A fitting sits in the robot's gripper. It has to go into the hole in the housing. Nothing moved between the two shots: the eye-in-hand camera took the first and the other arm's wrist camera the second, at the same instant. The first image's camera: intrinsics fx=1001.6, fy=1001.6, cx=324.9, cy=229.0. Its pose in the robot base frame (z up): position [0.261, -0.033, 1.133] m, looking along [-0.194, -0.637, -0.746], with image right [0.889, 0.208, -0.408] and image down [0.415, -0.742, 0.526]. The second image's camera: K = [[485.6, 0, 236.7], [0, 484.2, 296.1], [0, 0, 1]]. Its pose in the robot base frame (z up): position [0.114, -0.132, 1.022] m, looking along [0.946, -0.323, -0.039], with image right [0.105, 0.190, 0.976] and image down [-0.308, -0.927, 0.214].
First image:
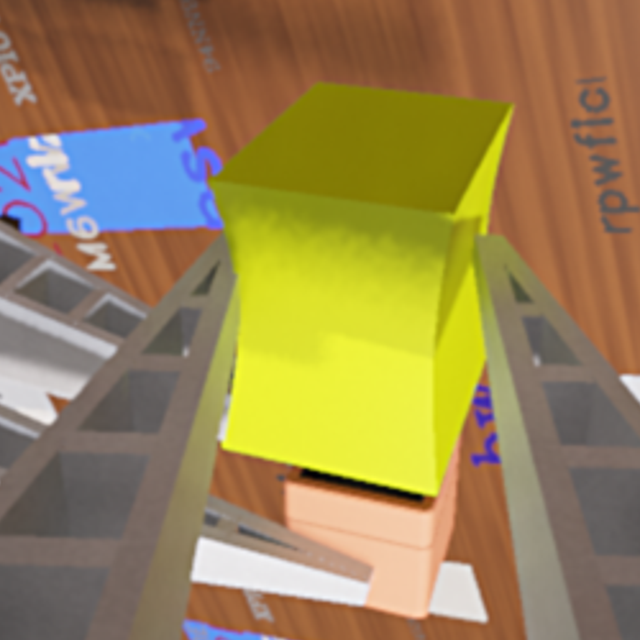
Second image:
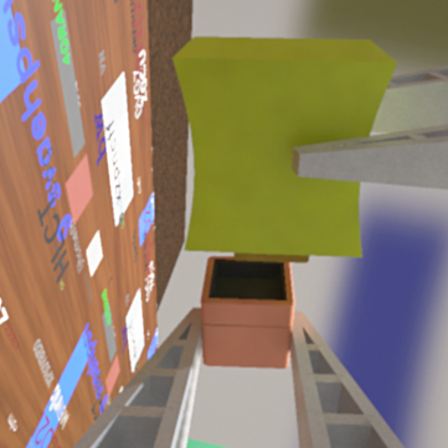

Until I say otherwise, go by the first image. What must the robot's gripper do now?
Move the fitting 1 mm right and 6 mm away from the camera. Then slide it straight in.
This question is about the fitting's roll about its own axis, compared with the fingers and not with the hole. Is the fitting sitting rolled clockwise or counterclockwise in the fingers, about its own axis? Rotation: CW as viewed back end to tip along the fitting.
clockwise
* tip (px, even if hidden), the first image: [368, 418]
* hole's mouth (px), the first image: [375, 450]
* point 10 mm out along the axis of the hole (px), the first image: [377, 404]
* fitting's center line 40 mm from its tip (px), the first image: [373, 198]
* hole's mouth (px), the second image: [248, 278]
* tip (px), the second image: [271, 244]
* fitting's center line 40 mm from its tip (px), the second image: [279, 93]
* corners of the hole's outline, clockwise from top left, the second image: [216, 260], [281, 262], [283, 298], [211, 296]
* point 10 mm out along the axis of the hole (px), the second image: [249, 248]
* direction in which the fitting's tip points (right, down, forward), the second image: [-0.01, 0.82, 0.57]
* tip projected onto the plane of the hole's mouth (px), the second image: [269, 278]
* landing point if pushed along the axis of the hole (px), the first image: [366, 472]
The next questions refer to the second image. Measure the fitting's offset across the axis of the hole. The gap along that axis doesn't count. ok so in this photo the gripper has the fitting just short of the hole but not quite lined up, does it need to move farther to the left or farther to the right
farther to the left
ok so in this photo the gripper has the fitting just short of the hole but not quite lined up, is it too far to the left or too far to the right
too far to the right
